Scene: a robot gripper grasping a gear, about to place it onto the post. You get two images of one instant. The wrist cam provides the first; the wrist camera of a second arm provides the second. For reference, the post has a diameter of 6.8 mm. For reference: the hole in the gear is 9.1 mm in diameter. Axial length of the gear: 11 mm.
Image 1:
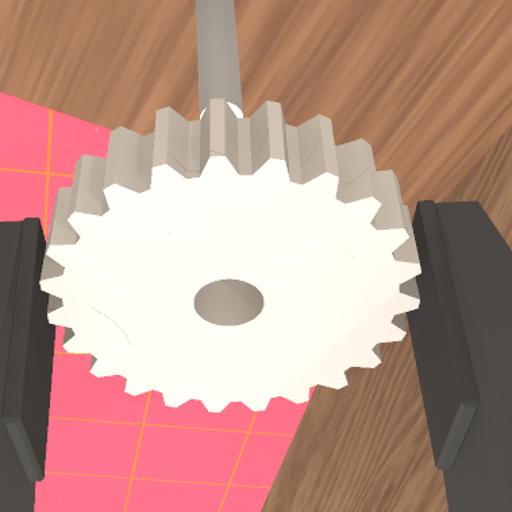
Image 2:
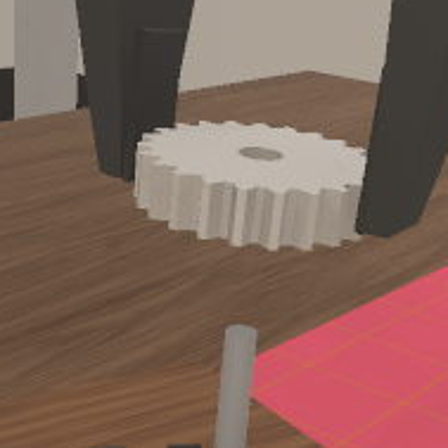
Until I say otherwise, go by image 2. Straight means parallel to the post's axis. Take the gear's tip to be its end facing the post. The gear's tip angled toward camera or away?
away

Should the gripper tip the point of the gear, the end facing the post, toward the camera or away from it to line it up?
Toward the camera
